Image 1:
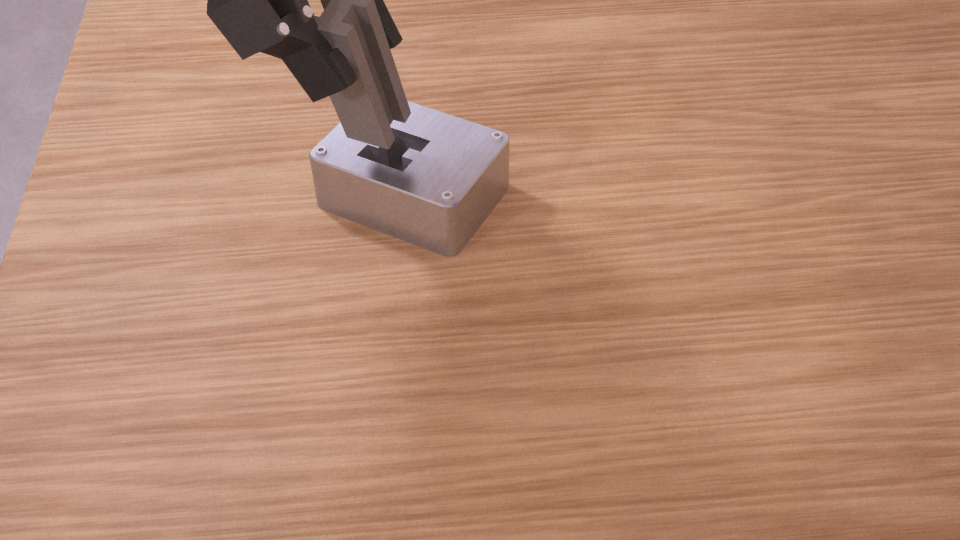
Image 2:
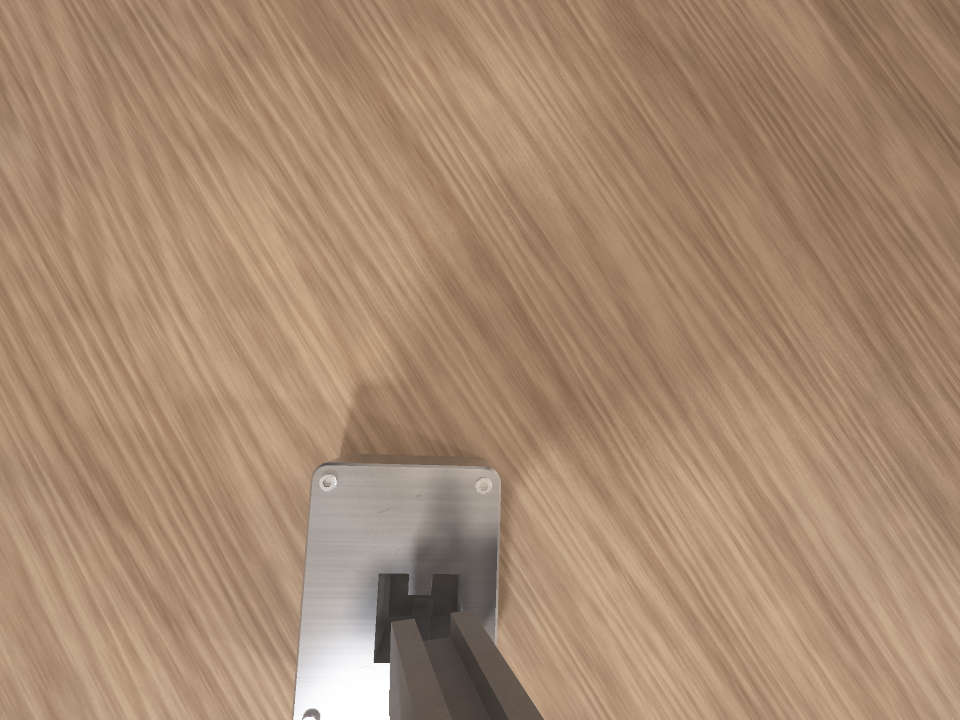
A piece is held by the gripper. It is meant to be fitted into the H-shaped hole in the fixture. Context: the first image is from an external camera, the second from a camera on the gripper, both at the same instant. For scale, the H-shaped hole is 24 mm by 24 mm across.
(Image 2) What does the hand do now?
Swing the piece's back end 15.1 degrees left, pivoting on its tip. Shift the piece 0.50 cm left and 0.30 cm towards the camera. Then push it straight in.
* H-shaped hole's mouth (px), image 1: (393,148)
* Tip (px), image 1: (379,125)
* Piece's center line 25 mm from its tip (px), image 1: (364,86)
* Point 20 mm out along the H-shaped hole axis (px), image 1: (390,111)
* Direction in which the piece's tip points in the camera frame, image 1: [0.16, 0.52, 0.84]
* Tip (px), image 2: (431,659)
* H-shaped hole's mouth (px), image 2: (418,617)
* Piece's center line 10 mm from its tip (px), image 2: (441,683)
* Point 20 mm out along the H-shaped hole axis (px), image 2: (411,655)
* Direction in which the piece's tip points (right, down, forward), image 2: [-0.32, 0.08, 0.94]
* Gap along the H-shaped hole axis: 1.48 cm
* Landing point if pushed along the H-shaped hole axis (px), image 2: (434,630)
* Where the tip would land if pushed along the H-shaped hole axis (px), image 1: (381,151)
